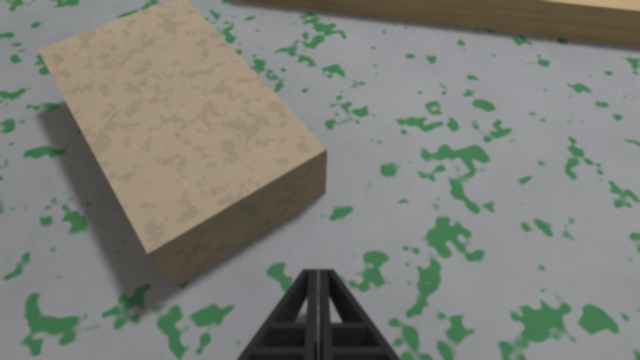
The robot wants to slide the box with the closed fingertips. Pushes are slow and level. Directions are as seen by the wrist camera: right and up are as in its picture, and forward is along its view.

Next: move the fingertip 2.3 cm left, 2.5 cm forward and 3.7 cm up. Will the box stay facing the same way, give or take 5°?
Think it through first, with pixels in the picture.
The push goes from [318, 280] to [249, 153].
In the picture, it goes mostly up.
The center of mass is at [179, 120].
The push's line passes right of the center of mass.
Pushing up, right of the center of mass, turns it counterclockwise.
Answer: No
